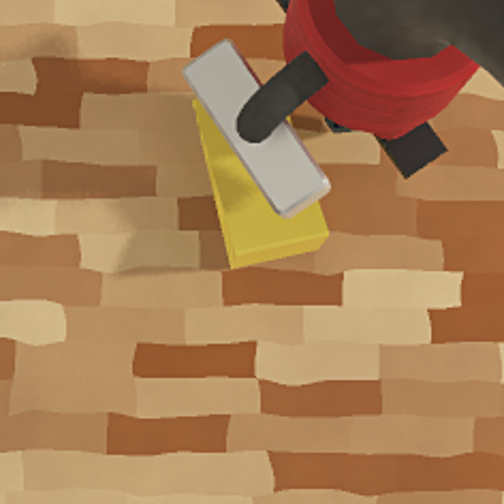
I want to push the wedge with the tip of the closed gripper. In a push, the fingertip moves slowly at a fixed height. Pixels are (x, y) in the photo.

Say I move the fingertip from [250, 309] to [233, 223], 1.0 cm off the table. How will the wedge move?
It slides, and turns clockwise by about 20° (seen from above).

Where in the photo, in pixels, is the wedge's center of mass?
[262, 193]
